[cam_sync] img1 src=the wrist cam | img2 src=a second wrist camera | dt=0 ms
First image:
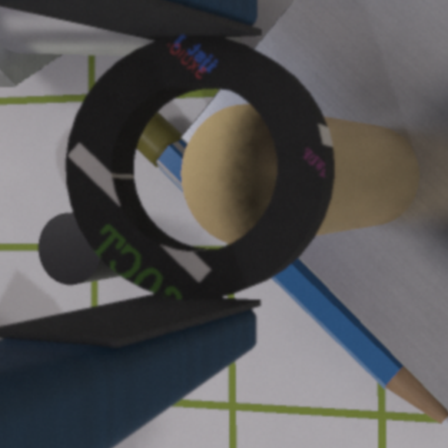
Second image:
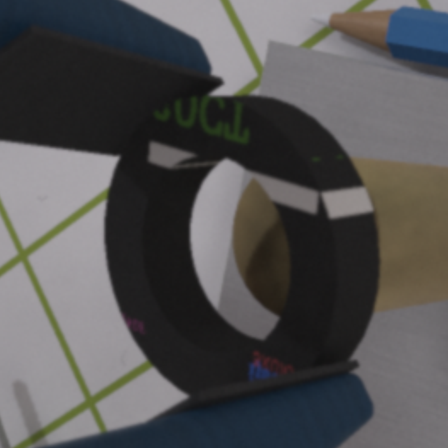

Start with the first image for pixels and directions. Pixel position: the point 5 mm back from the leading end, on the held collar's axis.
[201, 167]
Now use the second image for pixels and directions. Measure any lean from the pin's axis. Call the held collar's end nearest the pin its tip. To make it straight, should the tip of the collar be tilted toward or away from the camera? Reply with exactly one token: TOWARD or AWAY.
AWAY
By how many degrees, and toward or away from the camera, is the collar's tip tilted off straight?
9 degrees, toward the camera.
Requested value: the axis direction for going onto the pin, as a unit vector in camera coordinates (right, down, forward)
[0.37, -0.05, 0.93]
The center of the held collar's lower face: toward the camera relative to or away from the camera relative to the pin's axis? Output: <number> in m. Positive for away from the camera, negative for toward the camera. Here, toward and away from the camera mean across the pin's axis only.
-0.0004
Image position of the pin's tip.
[304, 238]
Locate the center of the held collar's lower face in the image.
[260, 246]
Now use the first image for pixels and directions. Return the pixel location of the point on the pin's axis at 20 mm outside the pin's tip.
[181, 175]
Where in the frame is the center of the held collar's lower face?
[211, 168]
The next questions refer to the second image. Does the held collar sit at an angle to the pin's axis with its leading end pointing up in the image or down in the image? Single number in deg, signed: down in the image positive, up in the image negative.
-6
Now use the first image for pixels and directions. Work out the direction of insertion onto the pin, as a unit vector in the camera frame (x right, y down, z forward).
[0.26, -0.01, 0.97]
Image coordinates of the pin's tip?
[245, 175]
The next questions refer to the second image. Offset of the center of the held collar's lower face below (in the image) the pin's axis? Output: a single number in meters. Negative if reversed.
0.0009
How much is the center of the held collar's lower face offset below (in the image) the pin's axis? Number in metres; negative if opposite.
0.0009
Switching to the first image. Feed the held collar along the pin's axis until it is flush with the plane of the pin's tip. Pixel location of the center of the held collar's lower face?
[245, 169]
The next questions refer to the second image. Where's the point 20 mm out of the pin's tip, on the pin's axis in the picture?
[214, 241]
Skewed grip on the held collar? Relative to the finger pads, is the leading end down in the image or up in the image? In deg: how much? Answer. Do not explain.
1° up
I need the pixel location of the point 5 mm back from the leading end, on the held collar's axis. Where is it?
[231, 252]
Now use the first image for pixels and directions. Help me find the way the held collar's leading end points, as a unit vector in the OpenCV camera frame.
[0.08, 0.01, 1.00]
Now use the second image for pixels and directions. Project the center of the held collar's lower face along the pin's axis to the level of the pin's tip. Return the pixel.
[307, 244]
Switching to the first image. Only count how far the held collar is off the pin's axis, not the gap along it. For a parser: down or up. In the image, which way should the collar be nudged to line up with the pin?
down
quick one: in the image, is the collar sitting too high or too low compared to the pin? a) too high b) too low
a
